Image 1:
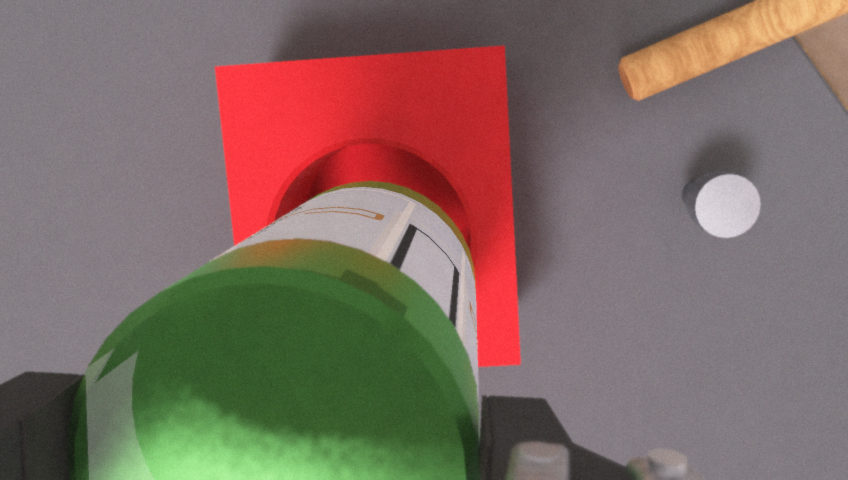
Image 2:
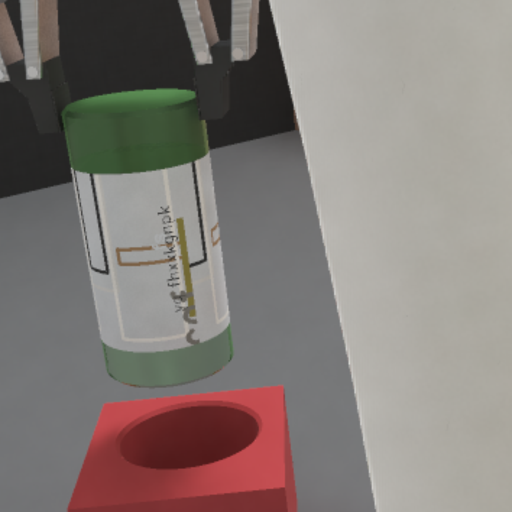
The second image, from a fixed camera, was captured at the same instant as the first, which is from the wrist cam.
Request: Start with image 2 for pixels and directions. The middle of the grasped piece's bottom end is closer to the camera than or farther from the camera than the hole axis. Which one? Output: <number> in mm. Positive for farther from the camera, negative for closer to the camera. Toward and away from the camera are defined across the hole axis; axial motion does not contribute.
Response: 5.8
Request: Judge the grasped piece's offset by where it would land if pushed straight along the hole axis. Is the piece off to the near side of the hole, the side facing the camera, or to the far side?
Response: far
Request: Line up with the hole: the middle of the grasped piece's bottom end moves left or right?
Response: right
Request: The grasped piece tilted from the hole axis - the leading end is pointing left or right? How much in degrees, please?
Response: 1 degree left
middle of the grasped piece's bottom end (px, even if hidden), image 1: [372, 283]
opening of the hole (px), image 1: [370, 245]
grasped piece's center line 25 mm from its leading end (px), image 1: [361, 303]
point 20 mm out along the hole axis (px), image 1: [363, 256]
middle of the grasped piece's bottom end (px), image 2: [171, 362]
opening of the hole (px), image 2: [189, 432]
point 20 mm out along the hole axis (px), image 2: [183, 396]
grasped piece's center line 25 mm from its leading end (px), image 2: [163, 314]
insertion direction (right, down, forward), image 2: [0.09, 0.91, 0.39]
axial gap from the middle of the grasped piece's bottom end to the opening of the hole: 35.8 mm
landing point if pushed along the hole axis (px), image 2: [181, 428]
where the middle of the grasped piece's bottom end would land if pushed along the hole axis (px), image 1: [383, 259]
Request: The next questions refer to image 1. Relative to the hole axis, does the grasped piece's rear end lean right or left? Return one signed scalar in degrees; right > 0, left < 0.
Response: -1
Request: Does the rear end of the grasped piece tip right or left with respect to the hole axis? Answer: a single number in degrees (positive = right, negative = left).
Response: -1
